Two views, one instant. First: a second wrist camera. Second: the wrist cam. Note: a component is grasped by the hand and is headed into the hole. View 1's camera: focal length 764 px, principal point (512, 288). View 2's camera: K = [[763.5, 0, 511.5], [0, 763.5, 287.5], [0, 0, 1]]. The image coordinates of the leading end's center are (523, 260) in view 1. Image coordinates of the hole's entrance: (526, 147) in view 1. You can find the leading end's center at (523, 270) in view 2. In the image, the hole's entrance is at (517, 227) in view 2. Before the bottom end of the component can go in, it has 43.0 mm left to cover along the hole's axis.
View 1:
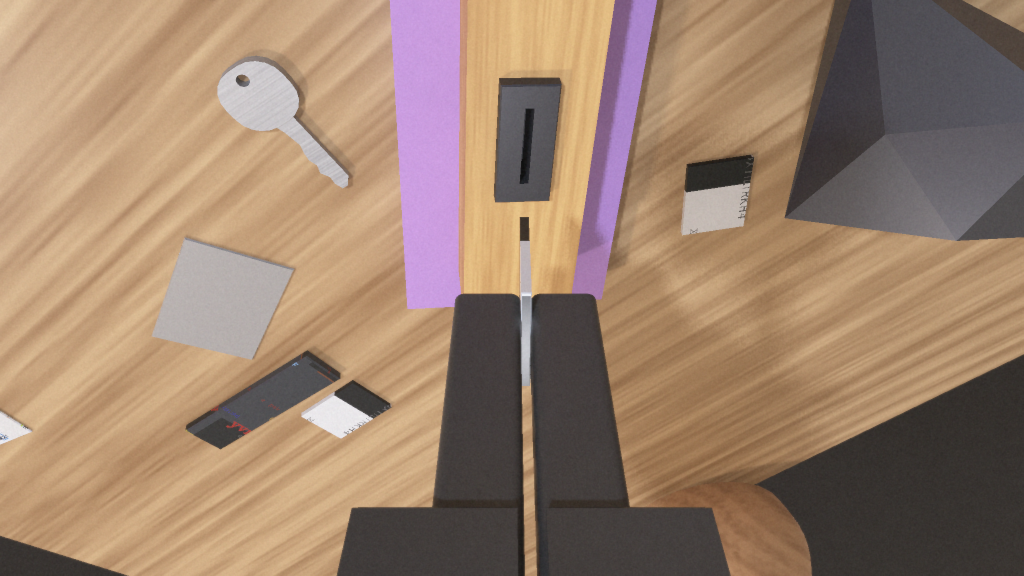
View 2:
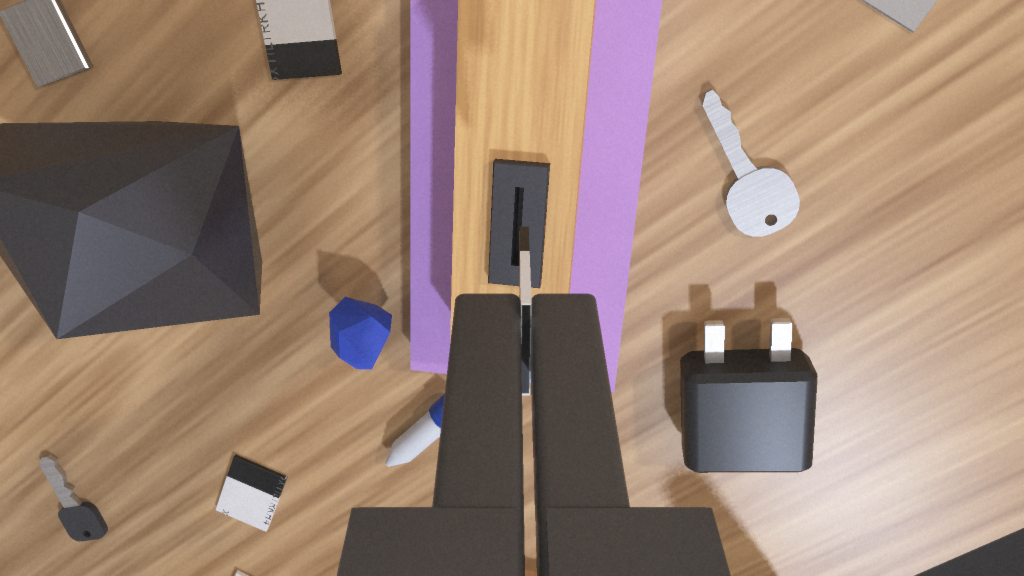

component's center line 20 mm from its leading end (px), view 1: (525, 308)
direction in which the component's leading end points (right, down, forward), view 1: [0.00, -0.55, 0.84]
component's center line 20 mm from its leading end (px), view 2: (524, 318)
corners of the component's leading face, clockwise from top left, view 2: (519, 226), (528, 226), (527, 310), (519, 310)
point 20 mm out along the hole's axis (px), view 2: (508, 250)
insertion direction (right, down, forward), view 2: [0.13, -0.39, 0.91]
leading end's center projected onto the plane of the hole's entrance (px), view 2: (540, 216)
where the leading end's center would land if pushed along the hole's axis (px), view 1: (502, 160)
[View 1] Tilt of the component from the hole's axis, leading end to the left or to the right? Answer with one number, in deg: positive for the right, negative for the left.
5
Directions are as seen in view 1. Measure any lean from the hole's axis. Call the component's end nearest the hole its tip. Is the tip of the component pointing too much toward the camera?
No
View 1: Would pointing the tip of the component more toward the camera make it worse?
No
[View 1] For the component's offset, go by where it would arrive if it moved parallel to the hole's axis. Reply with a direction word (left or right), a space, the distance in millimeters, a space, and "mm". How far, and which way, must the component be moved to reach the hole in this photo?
right 7 mm
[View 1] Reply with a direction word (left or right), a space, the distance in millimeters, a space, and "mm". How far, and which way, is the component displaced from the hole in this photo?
left 7 mm
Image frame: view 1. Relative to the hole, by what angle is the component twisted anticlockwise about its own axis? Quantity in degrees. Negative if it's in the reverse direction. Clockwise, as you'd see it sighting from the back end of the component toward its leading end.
2
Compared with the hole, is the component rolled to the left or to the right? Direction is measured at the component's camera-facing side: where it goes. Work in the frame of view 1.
left
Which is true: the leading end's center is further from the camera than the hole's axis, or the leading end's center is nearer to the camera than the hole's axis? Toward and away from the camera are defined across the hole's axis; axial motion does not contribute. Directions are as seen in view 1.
further
